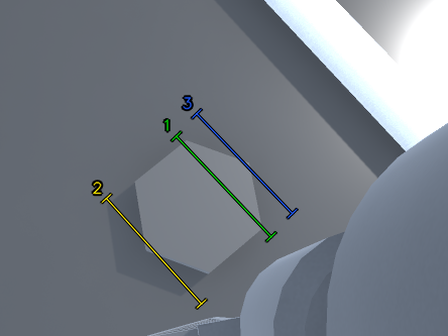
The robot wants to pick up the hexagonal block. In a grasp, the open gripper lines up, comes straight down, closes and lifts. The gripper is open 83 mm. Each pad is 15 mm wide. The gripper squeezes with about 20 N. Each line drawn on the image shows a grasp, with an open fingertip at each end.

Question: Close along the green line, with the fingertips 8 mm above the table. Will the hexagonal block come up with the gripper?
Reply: Yes.
